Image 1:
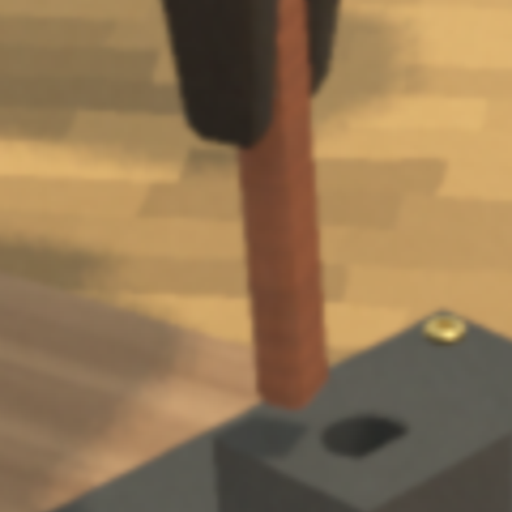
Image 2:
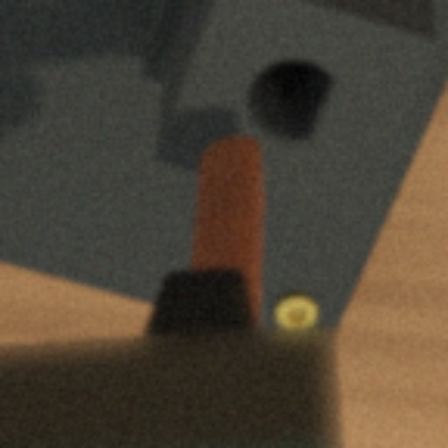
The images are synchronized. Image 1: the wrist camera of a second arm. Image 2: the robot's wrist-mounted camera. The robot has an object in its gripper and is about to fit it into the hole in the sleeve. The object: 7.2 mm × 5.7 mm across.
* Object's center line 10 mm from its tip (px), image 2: x=235, y=233
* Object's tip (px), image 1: x=295, y=389
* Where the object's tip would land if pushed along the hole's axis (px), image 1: x=299, y=442
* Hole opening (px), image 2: x=293, y=102
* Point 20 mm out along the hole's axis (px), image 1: x=354, y=237
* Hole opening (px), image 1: x=363, y=434

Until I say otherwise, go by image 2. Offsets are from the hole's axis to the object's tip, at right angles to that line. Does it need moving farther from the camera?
No.

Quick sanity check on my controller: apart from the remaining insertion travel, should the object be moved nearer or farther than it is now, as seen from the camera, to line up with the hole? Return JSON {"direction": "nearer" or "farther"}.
{"direction": "nearer"}
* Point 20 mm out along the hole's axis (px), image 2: x=293, y=224
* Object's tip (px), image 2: x=239, y=170

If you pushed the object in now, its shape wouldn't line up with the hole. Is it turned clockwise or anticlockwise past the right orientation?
It's turned anticlockwise past it.
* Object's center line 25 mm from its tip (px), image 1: x=277, y=133
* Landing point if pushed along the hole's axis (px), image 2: x=240, y=138

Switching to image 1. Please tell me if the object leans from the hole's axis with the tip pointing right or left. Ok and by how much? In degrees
Right, 1°
